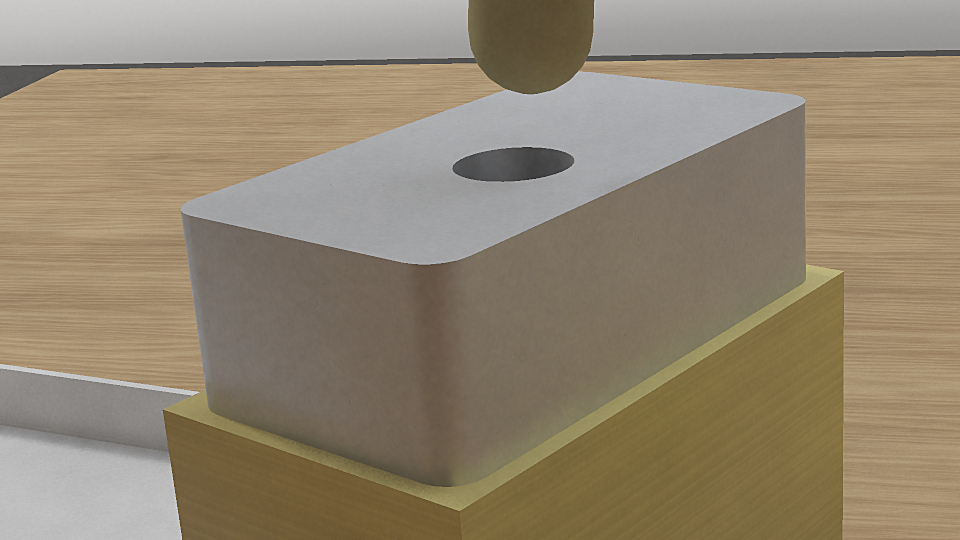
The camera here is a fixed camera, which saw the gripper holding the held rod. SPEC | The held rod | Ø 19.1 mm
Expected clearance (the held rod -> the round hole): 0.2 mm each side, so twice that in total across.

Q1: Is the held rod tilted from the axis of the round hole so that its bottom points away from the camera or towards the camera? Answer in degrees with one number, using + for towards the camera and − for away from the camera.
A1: 0

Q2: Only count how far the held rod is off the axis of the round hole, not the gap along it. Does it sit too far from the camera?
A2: No.

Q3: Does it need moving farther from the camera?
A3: Yes.

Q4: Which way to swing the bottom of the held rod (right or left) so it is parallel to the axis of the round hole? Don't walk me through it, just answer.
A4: Right

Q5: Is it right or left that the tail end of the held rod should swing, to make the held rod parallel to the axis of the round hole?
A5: Left
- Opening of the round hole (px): x=513, y=163
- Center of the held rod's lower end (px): x=529, y=91
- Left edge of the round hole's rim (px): x=452, y=167
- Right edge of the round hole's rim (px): x=574, y=159
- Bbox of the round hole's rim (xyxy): [452, 147, 574, 181]
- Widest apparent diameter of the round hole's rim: 122 px
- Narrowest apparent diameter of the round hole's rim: 33 px
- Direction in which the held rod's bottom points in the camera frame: [0.00, 0.94, 0.34]
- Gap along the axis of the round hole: 12.5 mm
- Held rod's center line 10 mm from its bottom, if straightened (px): x=525, y=27
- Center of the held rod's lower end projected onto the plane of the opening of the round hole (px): x=534, y=169
